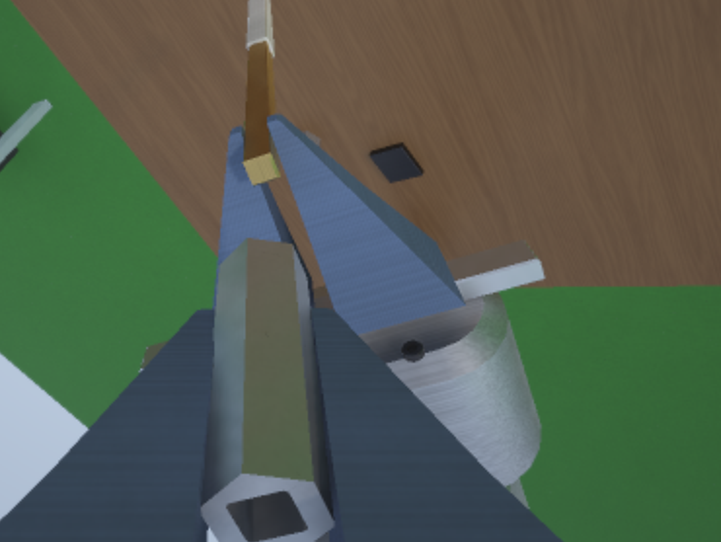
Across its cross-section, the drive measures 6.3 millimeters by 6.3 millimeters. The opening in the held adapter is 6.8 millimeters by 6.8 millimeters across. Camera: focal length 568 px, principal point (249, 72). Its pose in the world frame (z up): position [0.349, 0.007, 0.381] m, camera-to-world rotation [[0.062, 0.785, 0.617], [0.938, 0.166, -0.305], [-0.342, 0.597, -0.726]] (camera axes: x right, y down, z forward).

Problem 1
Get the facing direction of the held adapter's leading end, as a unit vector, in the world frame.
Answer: [0.28, -0.33, -0.90]
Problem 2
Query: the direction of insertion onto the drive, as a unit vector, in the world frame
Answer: [0.29, -0.33, -0.90]
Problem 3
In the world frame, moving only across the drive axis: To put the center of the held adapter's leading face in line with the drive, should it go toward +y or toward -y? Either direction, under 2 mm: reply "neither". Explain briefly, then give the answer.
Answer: Move to the right ≈ -0.1 mm, along [0.04, 0.94, -0.33]
Move away from the viewer ≈ -0.2 mm, along [0.96, 0.06, 0.29]
y: -0.1 × 0.94 + -0.2 × 0.06 = -0.1 mm
=> neither
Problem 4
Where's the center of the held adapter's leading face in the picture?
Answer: (263, 270)
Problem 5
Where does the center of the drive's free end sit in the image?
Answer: (261, 171)
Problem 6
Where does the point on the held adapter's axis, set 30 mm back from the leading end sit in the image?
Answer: (266, 457)
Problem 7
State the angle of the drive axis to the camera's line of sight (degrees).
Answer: 31°
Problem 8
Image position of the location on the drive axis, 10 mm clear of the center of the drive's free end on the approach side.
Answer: (262, 198)
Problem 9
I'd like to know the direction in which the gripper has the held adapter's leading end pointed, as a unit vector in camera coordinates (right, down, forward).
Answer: [0.01, -0.37, 0.93]
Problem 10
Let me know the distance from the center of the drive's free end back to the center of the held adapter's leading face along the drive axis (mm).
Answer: 29.9 mm
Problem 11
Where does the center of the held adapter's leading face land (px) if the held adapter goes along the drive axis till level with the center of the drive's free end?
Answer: (262, 172)
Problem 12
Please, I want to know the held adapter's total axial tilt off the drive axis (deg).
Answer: 0°
